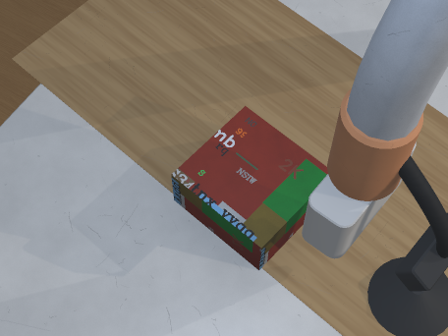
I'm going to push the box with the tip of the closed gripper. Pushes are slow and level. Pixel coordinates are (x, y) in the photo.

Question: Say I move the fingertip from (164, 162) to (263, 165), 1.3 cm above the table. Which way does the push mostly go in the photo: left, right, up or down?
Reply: right

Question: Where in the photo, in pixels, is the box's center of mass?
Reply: (252, 186)

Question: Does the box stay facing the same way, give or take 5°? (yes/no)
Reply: no
